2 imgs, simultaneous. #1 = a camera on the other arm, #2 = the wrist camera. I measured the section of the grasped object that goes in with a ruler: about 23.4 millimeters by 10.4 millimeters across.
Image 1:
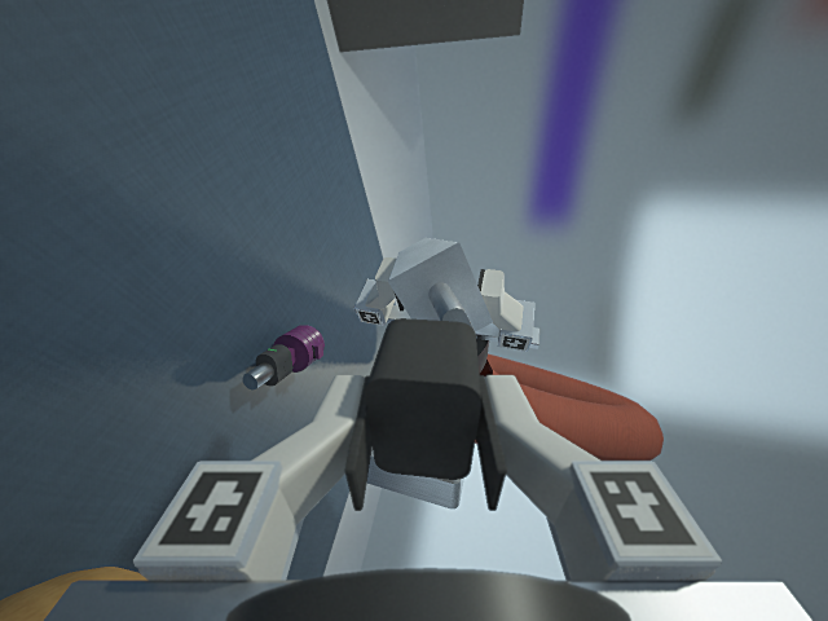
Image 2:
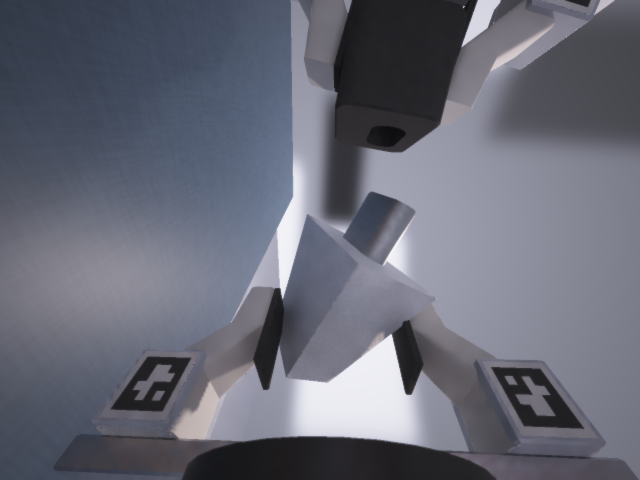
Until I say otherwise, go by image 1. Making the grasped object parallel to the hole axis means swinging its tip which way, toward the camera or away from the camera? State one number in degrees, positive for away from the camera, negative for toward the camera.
0
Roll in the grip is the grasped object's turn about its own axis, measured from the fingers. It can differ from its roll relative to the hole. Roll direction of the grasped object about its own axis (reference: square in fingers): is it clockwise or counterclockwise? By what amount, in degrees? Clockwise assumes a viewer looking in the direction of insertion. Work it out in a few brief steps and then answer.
Across its tip, its midline runs from [449, 335] to [470, 323]
Square in the fingers, that would run from [448, 331] to [471, 328]
So it's rolled about 26° clockwise
Answer: Clockwise, 26 deg
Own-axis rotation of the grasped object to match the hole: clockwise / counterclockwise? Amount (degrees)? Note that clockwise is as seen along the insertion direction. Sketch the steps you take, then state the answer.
Across its tip, its midline runs from [449, 335] to [470, 323]
Matched to the hole, that would run from [448, 331] to [471, 328]
So it's rolled about 26° clockwise
Answer: Counterclockwise, 26 deg
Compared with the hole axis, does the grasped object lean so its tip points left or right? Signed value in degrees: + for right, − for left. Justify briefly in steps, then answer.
Tip at [460, 329]
50 mm back along its center line: [429, 276]
If it were straight, that would be at [459, 274]
The difference has a component of 29.8 px left
At about 1.84 px/mm, that's 29.8 / 1.84 = 16.2 mm
Its back end leans asin(16.2 / 50) = 19° that way, so its tip points right
Answer: 19
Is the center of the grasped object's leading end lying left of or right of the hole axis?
Right
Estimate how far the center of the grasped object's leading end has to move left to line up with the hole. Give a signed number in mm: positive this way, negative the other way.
7.5
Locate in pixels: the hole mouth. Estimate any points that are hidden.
[438, 364]
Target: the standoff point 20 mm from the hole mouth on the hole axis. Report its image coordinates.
[441, 329]
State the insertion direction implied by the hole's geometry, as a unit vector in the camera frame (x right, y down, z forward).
[-0.10, 0.52, -0.85]
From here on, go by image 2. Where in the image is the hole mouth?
[383, 137]
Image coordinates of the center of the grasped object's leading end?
[391, 200]
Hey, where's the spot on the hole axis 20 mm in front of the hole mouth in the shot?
[371, 194]
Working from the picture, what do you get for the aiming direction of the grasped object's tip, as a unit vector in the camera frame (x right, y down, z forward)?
[0.50, -0.86, -0.13]
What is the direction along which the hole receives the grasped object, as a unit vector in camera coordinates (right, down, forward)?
[0.19, -0.97, -0.14]
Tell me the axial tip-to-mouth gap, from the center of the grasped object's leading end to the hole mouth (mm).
20.8 mm
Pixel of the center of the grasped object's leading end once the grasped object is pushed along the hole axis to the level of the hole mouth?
[405, 141]
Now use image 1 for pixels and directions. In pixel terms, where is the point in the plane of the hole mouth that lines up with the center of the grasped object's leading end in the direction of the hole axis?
[460, 366]
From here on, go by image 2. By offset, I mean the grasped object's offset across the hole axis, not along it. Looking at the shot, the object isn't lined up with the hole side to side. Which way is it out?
Right
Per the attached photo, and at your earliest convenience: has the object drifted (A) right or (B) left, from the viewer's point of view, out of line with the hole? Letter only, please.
A
